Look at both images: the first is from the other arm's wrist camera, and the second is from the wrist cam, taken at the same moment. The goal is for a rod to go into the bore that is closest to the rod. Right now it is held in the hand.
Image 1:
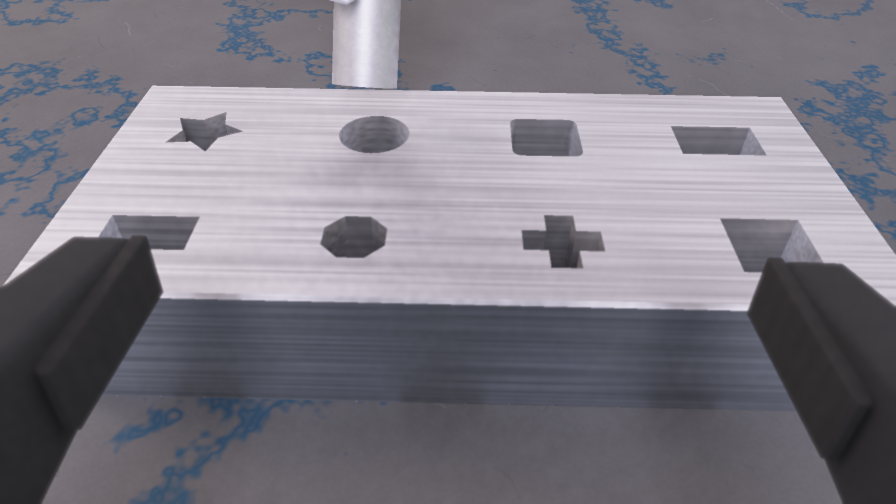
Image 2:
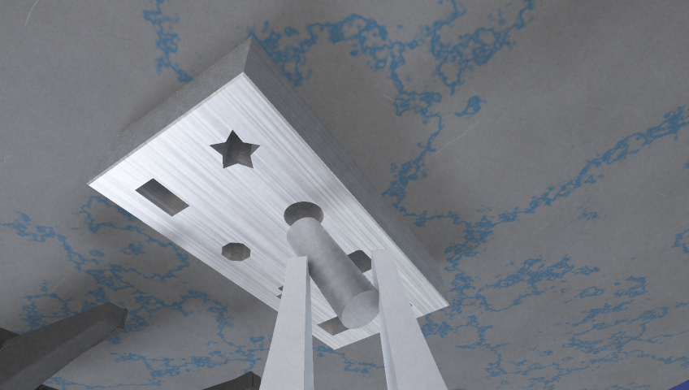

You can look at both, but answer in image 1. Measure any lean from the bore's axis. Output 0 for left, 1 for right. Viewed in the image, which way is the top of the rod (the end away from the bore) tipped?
1

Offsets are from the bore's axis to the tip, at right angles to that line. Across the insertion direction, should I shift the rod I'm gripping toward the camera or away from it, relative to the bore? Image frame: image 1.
I should shift it toward the camera.

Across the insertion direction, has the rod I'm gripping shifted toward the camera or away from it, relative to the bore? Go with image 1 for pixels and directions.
It has shifted away from the camera.

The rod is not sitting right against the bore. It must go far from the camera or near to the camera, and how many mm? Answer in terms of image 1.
Near to the camera, by 1 mm.

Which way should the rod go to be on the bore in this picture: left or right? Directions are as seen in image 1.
right

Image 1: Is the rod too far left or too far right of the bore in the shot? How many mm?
Left, 1 mm

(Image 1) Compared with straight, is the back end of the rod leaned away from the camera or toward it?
Away from the camera

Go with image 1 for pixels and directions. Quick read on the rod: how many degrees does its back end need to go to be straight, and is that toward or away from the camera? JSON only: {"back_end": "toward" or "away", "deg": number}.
{"back_end": "toward", "deg": 26}
